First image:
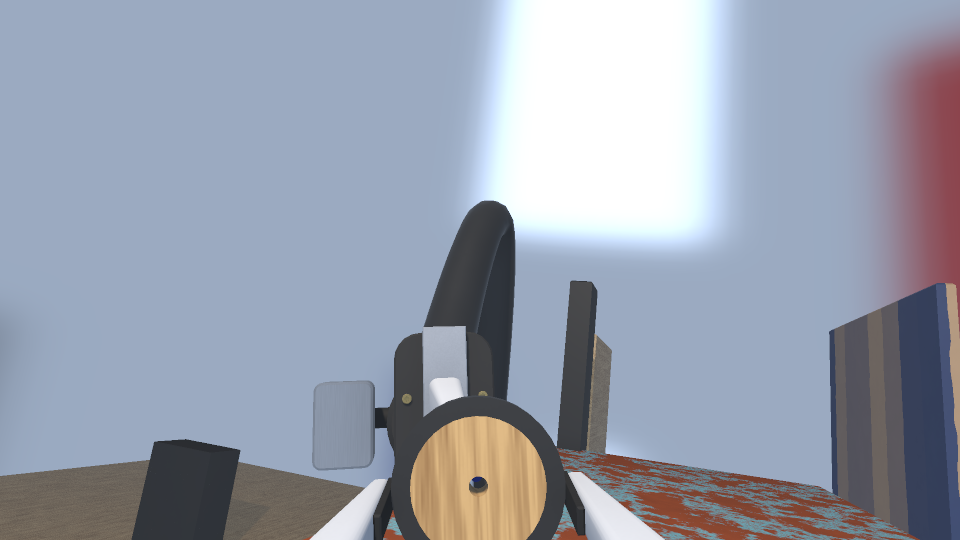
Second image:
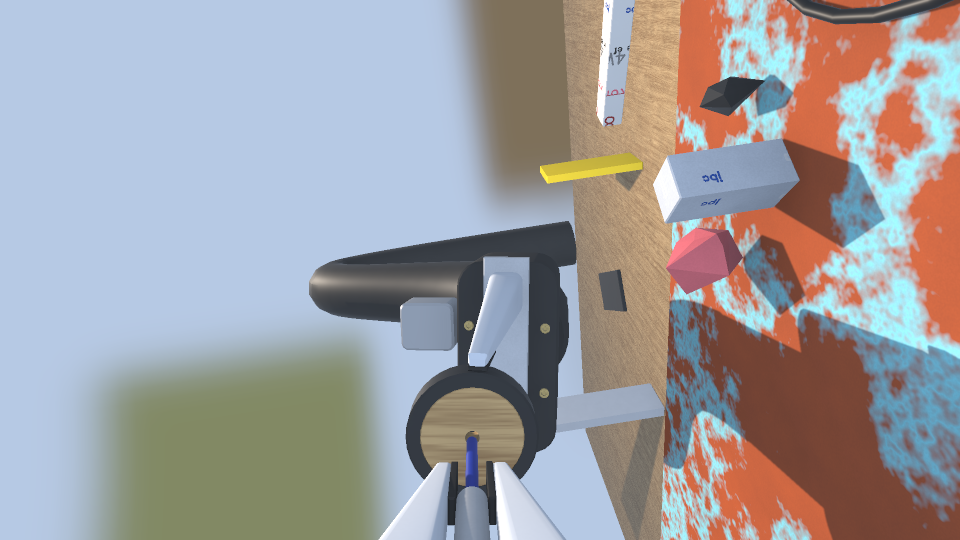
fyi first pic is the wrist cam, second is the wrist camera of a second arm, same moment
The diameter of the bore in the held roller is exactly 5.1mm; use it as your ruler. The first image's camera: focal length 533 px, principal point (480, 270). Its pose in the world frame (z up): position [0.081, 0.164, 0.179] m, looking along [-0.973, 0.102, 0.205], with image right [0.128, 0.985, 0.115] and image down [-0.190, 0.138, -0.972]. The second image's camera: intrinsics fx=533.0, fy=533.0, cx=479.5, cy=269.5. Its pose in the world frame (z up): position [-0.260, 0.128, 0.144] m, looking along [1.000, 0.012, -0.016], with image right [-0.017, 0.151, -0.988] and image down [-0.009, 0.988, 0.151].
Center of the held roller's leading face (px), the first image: (478, 478)
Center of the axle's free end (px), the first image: (476, 475)
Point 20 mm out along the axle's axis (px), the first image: (486, 490)
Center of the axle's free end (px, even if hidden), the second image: (471, 441)
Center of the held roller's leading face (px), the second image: (472, 437)
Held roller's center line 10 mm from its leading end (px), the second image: (472, 425)
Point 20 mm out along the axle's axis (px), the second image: (471, 423)
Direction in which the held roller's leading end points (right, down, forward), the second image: [0.01, 0.13, -0.99]
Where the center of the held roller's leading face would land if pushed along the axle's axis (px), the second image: (472, 441)
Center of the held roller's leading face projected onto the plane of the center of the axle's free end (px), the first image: (476, 476)

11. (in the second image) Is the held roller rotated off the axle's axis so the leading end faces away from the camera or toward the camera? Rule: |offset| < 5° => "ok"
Away

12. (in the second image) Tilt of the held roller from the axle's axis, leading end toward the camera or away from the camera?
Away

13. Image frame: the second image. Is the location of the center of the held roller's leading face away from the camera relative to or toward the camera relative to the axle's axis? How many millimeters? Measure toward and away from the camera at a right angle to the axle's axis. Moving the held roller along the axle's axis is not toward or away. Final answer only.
Away, 0.1 mm
